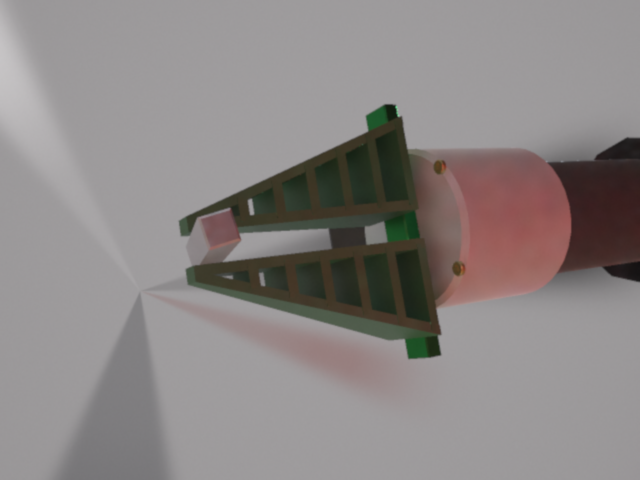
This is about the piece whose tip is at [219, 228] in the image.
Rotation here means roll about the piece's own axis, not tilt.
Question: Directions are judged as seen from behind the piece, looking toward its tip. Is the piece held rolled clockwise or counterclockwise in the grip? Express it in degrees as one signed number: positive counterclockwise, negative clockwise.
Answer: -10

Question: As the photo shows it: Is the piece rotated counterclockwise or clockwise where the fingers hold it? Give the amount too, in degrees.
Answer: 10° counterclockwise

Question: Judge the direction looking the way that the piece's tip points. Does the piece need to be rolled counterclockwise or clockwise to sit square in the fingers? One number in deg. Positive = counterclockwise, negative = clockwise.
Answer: 10

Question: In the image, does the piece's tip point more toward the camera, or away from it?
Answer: Toward
